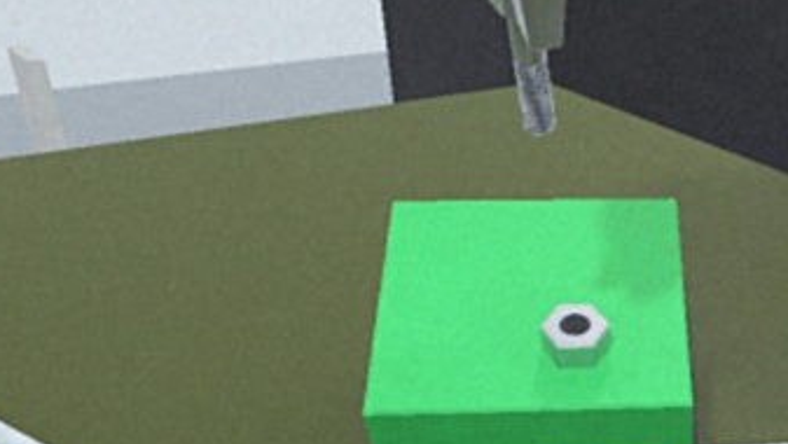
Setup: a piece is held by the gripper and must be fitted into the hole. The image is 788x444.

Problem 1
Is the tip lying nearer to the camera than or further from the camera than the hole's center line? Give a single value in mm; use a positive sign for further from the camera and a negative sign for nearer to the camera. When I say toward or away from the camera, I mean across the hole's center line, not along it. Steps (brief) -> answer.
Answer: Tip at (539,125), hole at (575,324)
Gap along the axis ≈ 43.5 mm
Pushed straight in, it lands at (558,327)
Its miss has a component of 2.2 px nearer to the camera
Scale that way ≈ 3.8 px/mm
Offset = 2.2 / 3.8 = 0.6 mm
So: -0.6
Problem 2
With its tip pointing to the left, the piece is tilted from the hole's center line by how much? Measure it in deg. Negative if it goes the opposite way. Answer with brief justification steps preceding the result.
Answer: Tip at (539,125)
10 mm back along its center line: (532,72)
If it were straight, that would be at (534,68)
The difference has a component of 2.8 px to the left
At about 6.78 px/mm, that's 2.8 / 6.78 = 0.4 mm
Its rear end leans asin(0.4 / 10) = 2° that way, so its tip points to the right
So: -2
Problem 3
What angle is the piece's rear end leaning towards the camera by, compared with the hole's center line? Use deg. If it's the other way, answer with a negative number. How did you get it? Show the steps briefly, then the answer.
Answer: Tip at (539,125)
10 mm back along its center line: (532,72)
If it were straight, that would be at (534,68)
The difference has a component of 4.4 px nearer to the camera
At about 3.81 px/mm, that's 4.4 / 3.81 = 1.2 mm
Its rear end leans asin(1.2 / 10) = 7° that way, so its tip points further from the camera
So: 7
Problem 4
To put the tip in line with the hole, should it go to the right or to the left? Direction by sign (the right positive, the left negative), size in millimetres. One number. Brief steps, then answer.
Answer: Tip at (539,125), hole at (575,324)
Gap along the axis ≈ 43.5 mm
Pushed straight in, it lands at (558,327)
Its miss has a component of 17.0 px to the left
Scale that way ≈ 5.51 px/mm
Offset = 17.0 / 5.51 = 3.1 mm
So: 3.1
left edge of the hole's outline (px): (558,325)
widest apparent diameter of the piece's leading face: 31 px
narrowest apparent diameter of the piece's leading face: 21 px
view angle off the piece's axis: 49°
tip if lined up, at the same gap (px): (559,122)
